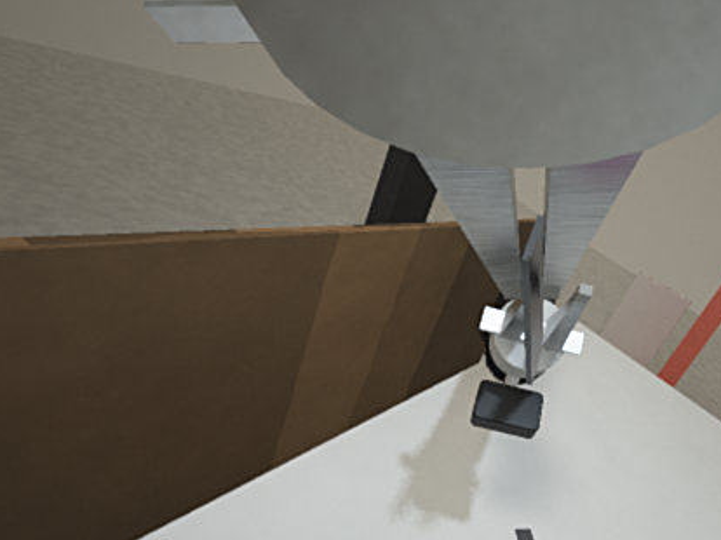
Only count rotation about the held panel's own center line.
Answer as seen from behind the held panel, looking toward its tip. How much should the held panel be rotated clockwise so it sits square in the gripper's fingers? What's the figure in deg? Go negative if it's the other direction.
-16

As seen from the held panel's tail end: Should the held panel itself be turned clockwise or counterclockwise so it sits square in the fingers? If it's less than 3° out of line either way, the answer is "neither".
Counterclockwise

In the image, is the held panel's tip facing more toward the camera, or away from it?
Away
